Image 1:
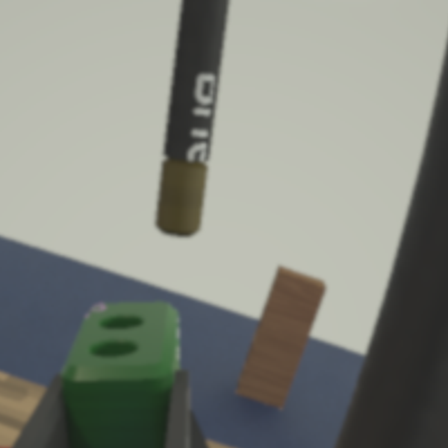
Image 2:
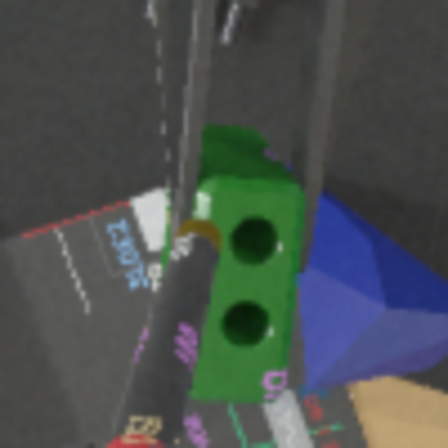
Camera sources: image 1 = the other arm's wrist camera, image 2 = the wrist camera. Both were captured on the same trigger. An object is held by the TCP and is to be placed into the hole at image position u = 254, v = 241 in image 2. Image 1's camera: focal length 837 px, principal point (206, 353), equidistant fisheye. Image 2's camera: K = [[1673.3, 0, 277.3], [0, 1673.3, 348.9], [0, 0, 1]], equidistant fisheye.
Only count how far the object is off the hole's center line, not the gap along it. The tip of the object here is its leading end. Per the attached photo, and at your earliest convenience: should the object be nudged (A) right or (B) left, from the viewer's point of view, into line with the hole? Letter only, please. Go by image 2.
A
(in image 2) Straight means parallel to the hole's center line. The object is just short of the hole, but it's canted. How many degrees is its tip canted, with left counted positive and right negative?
-9°
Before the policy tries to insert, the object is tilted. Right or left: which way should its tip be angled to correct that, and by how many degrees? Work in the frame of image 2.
Left, 9 degrees
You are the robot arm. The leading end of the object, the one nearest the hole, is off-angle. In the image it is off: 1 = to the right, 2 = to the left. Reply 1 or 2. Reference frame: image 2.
1
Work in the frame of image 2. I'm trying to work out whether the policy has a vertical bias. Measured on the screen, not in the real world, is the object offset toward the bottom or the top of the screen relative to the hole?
Top
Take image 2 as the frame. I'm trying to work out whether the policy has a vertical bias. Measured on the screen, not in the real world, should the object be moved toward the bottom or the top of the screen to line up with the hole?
Bottom
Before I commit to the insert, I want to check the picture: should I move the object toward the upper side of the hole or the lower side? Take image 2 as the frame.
Move it toward the lower side in the picture.
